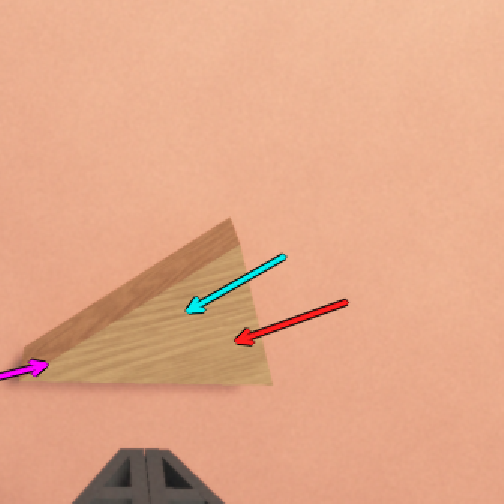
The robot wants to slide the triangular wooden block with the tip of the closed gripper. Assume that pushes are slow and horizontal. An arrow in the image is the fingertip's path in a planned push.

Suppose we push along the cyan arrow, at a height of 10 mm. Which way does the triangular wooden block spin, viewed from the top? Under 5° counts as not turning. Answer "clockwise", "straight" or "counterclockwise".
straight
